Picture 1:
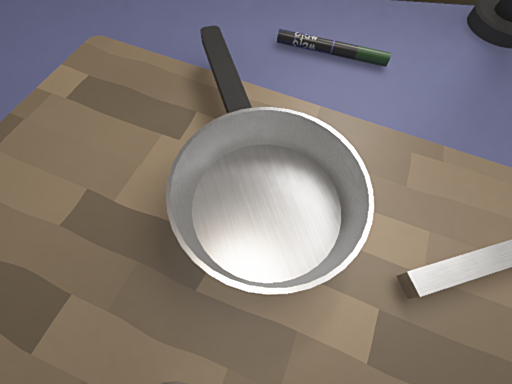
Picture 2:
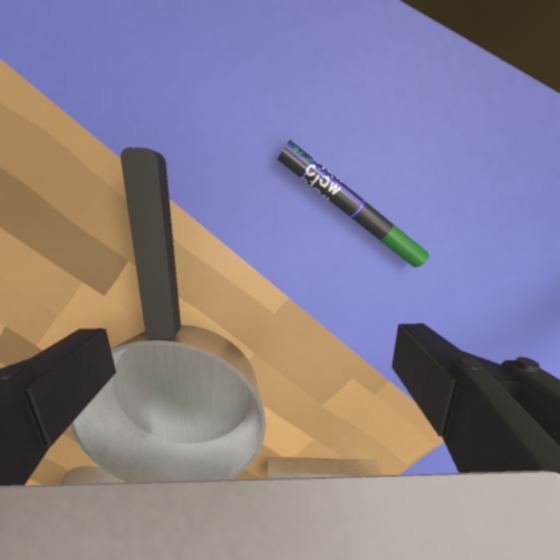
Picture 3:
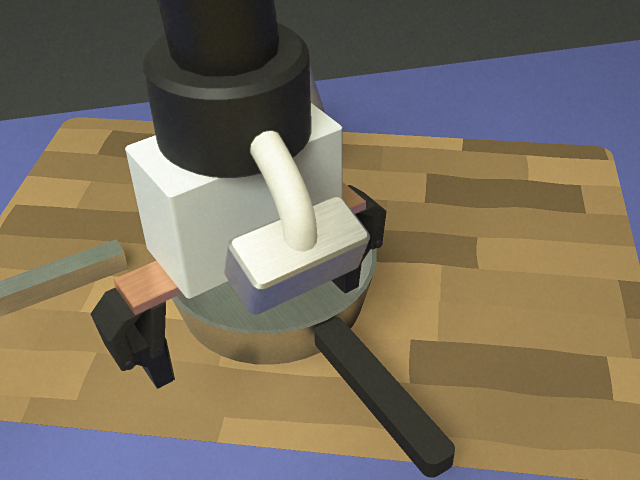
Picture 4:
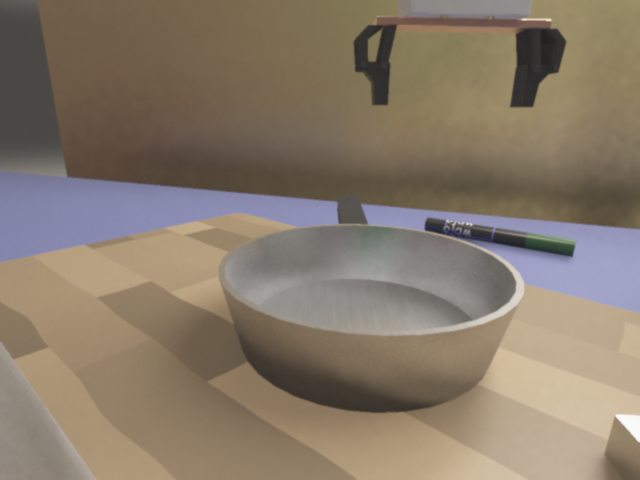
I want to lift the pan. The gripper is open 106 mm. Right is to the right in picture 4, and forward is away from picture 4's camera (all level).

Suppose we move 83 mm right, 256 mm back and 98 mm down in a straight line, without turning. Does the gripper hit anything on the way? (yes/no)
no
